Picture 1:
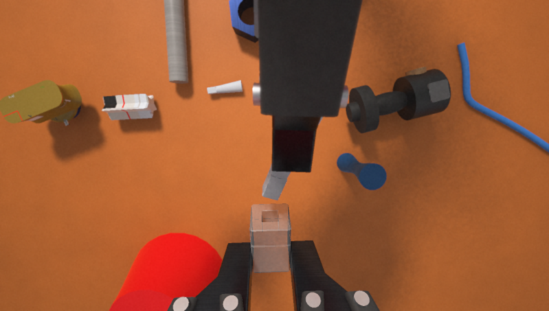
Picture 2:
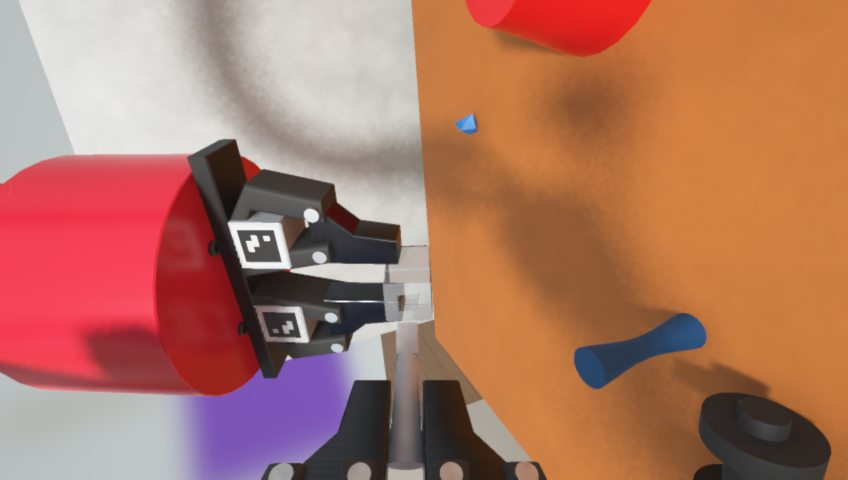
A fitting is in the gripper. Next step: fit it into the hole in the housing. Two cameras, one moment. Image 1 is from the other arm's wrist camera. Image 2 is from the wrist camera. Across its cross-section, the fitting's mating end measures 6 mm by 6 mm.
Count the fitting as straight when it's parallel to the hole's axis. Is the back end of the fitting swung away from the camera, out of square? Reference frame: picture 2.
Yes
